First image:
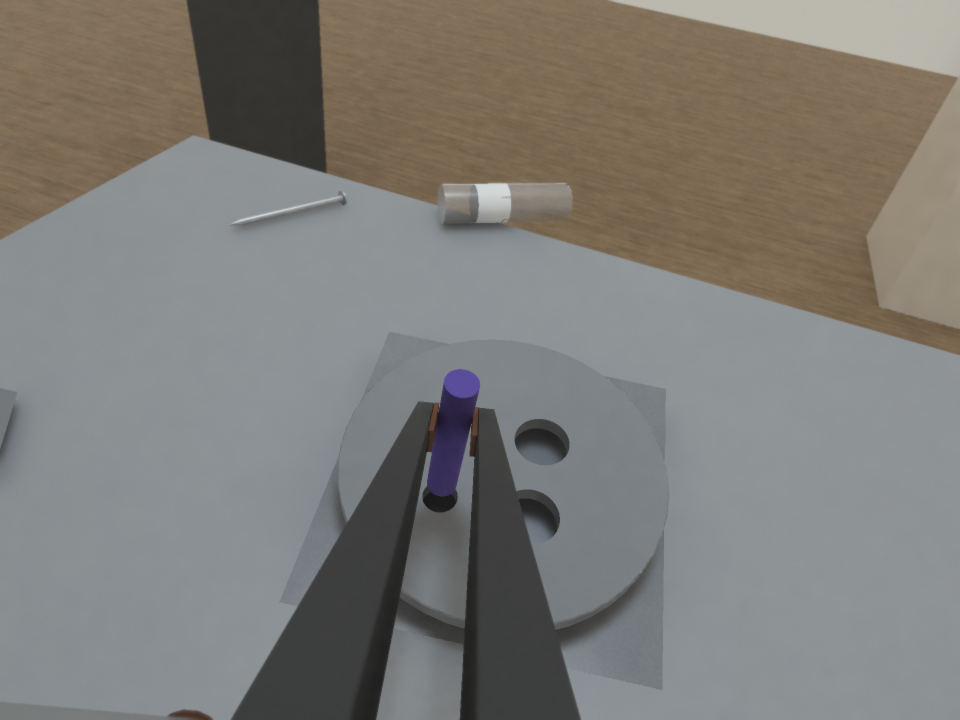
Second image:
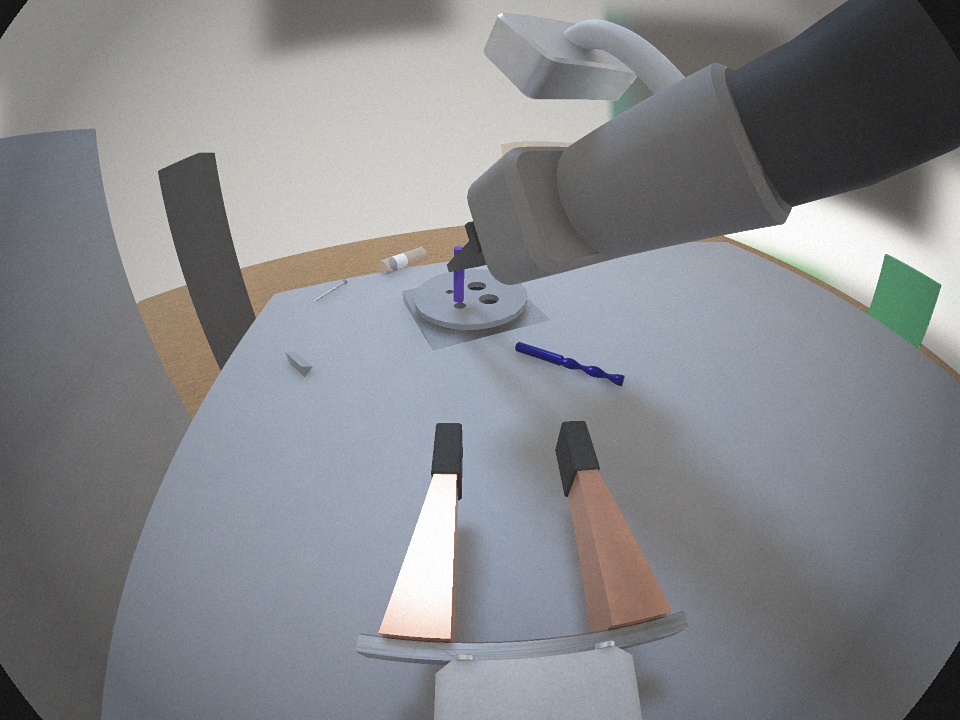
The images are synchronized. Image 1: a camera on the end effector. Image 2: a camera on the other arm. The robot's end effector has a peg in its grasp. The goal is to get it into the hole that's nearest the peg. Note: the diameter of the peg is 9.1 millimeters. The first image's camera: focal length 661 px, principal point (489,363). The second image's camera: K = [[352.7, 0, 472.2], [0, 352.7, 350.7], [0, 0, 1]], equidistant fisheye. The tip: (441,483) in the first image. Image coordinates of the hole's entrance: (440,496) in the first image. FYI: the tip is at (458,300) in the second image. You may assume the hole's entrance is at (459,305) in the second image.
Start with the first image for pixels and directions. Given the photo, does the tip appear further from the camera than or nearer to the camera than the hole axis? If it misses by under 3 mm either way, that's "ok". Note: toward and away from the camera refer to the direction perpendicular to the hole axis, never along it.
ok
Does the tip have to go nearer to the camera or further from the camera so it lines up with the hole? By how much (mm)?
Nearer, 2.2 mm
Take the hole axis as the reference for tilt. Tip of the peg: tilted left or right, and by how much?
Left by 3°
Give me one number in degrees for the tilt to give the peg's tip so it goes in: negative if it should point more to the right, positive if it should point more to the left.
-3°
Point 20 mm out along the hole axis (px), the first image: (443,461)
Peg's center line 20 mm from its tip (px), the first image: (449,447)
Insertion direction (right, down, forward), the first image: [-0.10, 0.65, 0.75]
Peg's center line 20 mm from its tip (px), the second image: (458,279)
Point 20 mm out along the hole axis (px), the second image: (458,285)
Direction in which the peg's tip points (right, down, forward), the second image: [-0.03, 0.80, 0.60]
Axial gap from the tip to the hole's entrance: 4.3 mm
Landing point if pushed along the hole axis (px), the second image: (458,304)
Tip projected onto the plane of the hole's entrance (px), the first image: (441,490)
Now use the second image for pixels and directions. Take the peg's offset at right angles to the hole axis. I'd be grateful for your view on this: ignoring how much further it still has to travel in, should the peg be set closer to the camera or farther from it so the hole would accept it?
closer
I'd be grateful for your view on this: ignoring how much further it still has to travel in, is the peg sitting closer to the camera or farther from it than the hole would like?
farther
